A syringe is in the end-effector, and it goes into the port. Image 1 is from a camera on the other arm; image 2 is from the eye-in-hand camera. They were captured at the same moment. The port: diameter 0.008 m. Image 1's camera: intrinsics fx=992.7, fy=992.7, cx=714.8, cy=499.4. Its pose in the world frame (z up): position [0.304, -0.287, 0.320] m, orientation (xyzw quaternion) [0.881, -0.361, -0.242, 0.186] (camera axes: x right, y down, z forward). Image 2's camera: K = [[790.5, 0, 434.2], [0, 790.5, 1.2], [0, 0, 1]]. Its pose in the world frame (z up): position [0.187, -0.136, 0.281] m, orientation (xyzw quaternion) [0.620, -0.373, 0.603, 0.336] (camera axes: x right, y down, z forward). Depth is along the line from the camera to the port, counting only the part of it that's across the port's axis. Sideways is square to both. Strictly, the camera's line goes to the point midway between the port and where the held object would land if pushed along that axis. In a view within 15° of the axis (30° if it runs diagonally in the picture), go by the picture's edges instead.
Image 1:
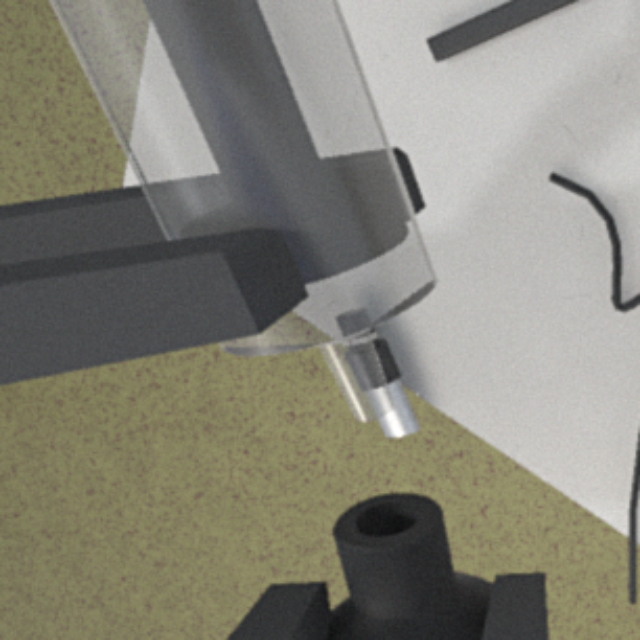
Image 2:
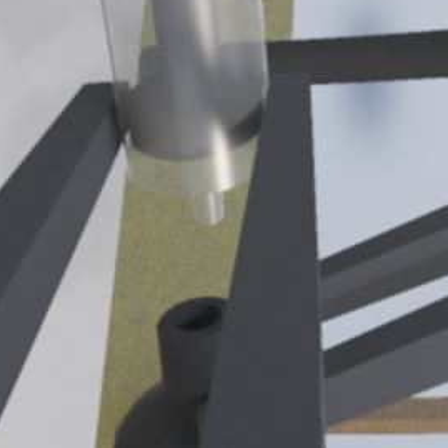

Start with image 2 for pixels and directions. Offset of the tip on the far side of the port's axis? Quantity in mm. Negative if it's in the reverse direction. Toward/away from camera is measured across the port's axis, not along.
2.4
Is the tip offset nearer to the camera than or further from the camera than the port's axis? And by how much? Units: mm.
Further, 2.4 mm
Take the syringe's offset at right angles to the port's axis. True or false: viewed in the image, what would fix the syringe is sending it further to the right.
False
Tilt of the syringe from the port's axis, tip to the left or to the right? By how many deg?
Right, 2 degrees
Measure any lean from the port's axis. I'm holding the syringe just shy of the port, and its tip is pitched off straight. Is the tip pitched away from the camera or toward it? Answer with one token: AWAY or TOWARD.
AWAY
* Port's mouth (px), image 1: (387, 518)
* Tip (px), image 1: (375, 412)
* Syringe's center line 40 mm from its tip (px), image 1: (214, 32)
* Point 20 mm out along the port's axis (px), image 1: (354, 373)
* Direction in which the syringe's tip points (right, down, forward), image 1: [0.20, 0.84, 0.51]
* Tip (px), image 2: (209, 217)
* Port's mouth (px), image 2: (197, 317)
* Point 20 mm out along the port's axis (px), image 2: (188, 208)
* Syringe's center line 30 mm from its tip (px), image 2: (190, 59)
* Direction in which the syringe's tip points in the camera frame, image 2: [0.00, 0.93, 0.37]
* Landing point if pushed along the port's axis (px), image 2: (217, 305)
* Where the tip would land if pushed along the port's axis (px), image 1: (402, 533)
